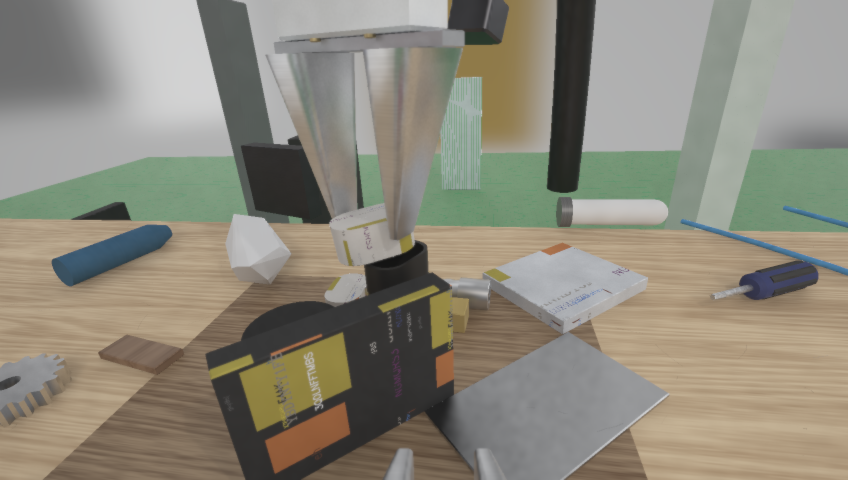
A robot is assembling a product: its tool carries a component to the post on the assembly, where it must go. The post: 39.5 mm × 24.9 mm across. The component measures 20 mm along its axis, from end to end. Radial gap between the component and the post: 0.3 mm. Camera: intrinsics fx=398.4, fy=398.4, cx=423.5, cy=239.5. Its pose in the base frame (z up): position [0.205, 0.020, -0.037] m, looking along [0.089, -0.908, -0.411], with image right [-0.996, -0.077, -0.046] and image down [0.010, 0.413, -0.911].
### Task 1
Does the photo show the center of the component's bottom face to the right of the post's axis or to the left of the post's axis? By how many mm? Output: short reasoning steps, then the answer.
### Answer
Leading end at (376, 249), post at (396, 253)
Gap along the axis ≈ 2.1 mm
Pushed straight on, it lands at (377, 253)
Its miss has a component of 19.0 px to the left
Scale that way ≈ 1.82 px/mm
Offset = 19.0 / 1.82 = 10.4 mm
So: left, 10.4 mm

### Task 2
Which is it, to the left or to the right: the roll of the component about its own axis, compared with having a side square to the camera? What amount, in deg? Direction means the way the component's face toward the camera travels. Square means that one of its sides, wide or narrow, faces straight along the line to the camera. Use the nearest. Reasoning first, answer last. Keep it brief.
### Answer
Across its leading end, its midline runs from (338, 260) to (412, 239)
Square to the camera, that would run from (338, 257) to (414, 241)
So it's rolled about 11° to the right
So: right, 11 degrees

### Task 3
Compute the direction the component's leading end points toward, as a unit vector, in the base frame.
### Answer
[-0.09, -0.02, -1.00]

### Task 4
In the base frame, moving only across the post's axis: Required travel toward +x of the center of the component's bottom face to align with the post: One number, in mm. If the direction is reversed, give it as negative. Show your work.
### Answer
Move to the right ≈ 10.5 mm, along [-0.98, -0.20, 0.00]
Move further from the camera ≈ -2.9 mm, along [0.20, -0.98, 0.00]
x: 10.5 × -0.98 + -2.9 × 0.2 = -10.9 mm
So: -10.9

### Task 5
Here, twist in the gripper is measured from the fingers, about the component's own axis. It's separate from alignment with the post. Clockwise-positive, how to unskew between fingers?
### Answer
-31°

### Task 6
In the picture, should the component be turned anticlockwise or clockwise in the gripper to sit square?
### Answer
anticlockwise

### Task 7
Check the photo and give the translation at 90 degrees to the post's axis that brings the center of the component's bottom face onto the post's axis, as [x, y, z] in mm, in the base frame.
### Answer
[-10.8, 0.7, 0.0]

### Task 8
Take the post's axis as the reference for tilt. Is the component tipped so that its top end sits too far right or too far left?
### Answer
left

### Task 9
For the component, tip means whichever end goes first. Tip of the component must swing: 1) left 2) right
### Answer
1

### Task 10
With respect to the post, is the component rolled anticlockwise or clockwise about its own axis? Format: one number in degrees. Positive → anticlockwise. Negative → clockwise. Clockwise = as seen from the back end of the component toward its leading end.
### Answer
-31

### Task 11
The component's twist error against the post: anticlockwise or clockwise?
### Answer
The twist error is clockwise.

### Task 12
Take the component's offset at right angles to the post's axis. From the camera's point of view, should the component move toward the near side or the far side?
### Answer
Toward the near side.

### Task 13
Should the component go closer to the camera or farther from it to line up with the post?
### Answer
Closer

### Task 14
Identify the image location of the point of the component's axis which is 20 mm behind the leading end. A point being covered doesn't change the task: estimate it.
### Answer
(369, 216)

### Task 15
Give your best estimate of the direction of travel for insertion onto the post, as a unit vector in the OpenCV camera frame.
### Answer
[0.05, 0.91, 0.41]

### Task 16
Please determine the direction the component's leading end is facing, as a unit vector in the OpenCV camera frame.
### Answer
[0.14, 0.90, 0.42]

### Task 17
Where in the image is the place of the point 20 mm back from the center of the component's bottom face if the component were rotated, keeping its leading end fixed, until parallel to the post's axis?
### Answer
(373, 215)
